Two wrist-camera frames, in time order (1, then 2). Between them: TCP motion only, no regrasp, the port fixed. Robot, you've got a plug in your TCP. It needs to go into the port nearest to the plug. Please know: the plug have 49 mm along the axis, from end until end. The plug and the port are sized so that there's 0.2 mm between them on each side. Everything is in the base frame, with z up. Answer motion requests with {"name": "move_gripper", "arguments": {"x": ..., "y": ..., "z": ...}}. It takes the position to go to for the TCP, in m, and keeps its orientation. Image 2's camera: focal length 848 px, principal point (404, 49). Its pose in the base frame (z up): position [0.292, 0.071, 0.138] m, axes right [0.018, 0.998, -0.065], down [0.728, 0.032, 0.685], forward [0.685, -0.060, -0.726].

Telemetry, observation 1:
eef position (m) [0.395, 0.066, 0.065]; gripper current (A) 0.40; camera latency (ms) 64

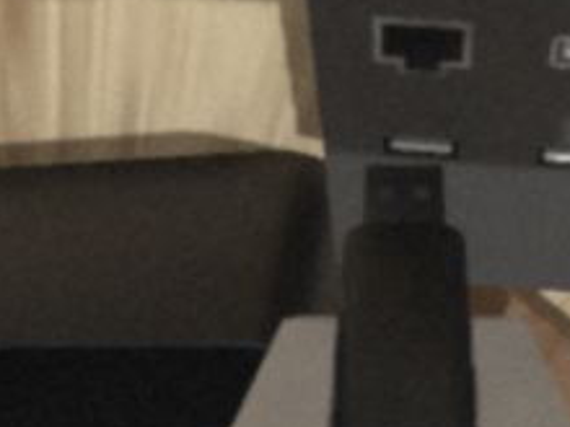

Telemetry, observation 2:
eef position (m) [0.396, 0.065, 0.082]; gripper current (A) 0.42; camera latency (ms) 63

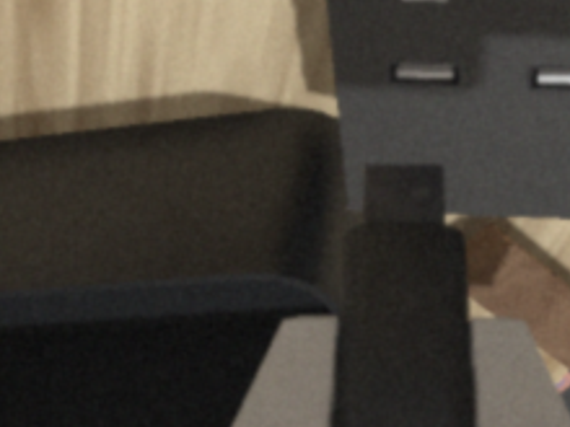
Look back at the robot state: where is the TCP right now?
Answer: [0.396, 0.065, 0.082]
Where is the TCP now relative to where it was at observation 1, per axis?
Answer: [0.001, -0.001, 0.017]
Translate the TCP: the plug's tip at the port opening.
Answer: {"name": "move_gripper", "arguments": {"x": 0.399, "y": 0.067, "z": 0.057}}
